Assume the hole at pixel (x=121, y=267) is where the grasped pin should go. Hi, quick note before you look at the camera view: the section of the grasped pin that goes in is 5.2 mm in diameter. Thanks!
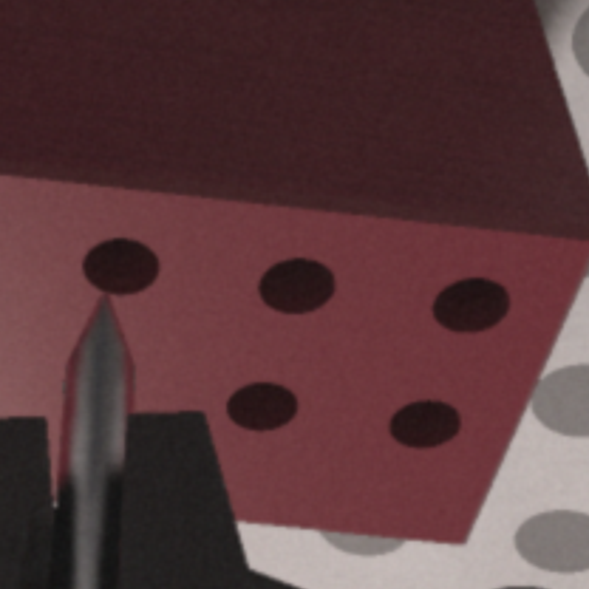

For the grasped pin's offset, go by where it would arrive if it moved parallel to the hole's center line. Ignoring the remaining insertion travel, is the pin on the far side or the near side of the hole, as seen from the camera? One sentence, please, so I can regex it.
It is on the near side.

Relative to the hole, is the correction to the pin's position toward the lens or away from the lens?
Away from the lens

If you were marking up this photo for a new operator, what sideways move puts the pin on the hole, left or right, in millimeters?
Right, 1 mm

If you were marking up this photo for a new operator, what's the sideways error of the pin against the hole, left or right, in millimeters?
Left, 1 mm
